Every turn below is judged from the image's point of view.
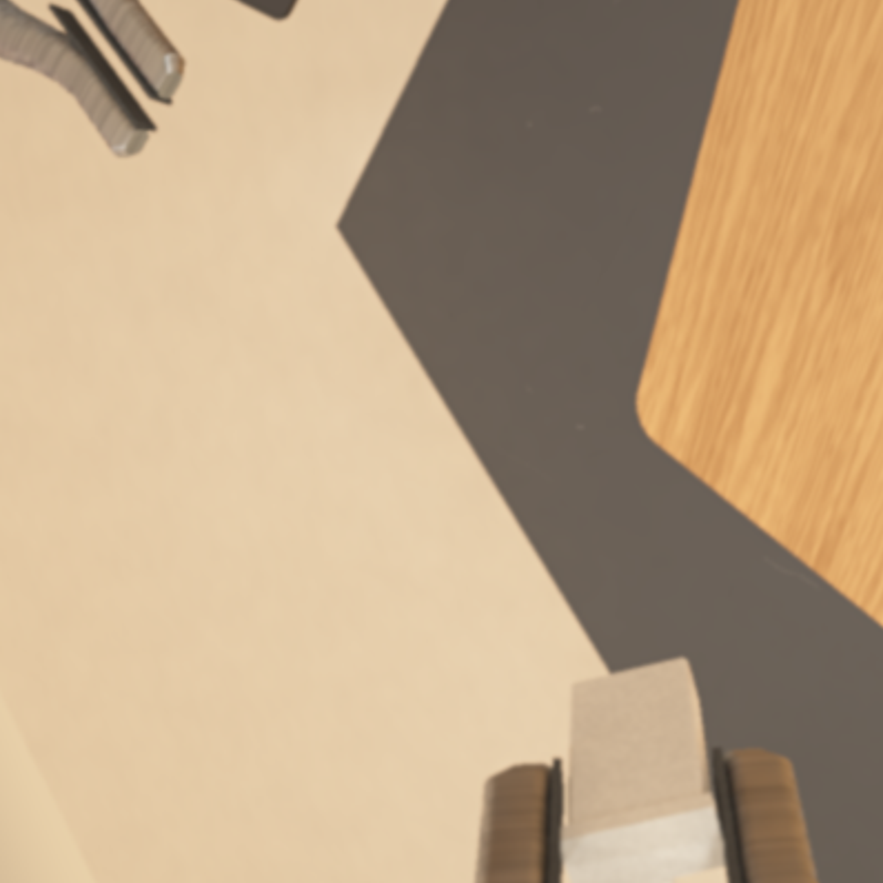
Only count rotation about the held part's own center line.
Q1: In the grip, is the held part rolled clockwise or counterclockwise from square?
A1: counterclockwise
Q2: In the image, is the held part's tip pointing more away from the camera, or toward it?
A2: away
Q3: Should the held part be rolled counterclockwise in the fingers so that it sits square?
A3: no
